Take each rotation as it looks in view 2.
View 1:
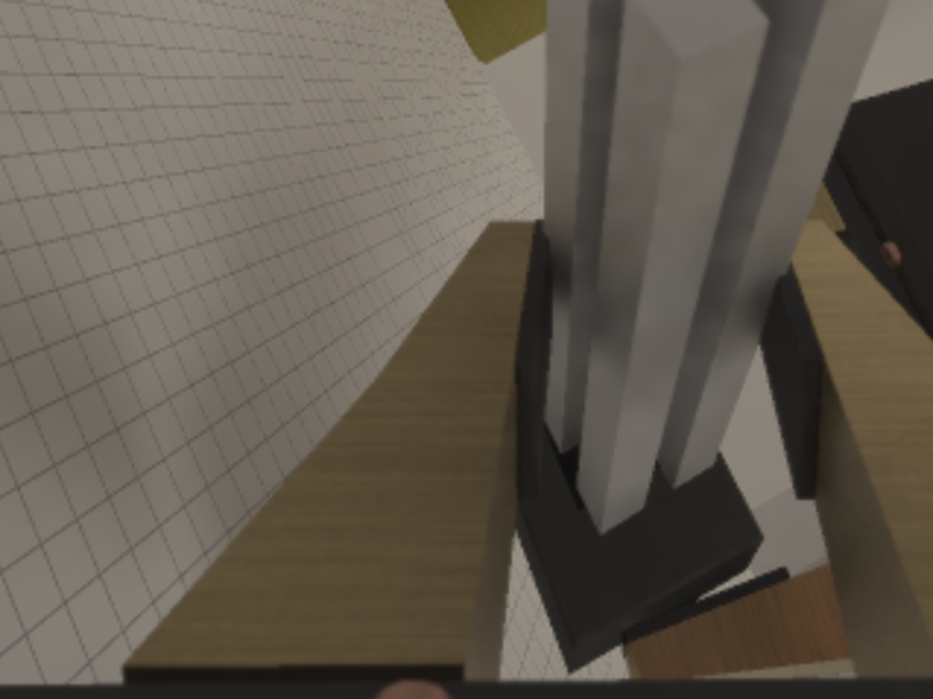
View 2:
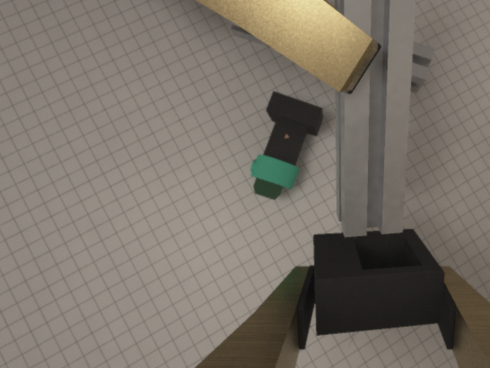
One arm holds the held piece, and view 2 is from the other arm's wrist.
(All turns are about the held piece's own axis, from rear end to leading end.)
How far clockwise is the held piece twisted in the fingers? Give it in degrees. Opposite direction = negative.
-29
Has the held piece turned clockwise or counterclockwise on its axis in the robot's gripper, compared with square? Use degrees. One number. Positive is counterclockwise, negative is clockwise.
29
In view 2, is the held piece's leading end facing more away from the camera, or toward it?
away
